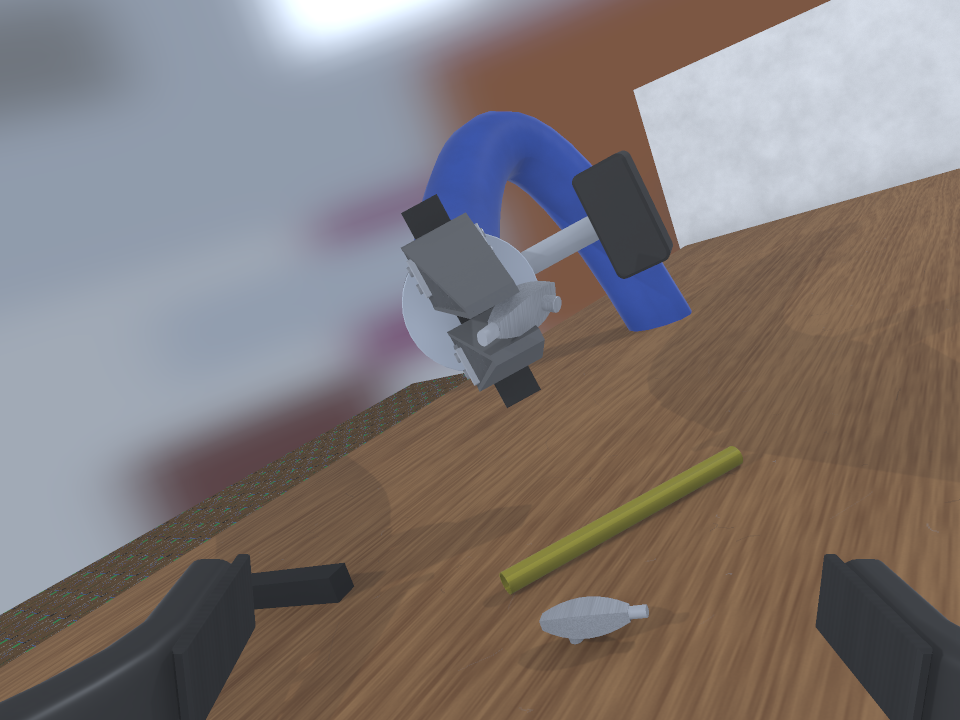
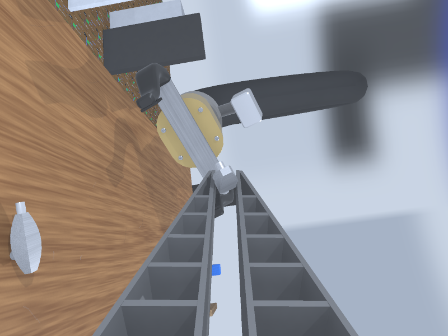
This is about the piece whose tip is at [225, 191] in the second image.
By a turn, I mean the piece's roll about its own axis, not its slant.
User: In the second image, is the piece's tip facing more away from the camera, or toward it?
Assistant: away

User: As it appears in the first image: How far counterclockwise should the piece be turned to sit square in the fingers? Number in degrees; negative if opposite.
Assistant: 27
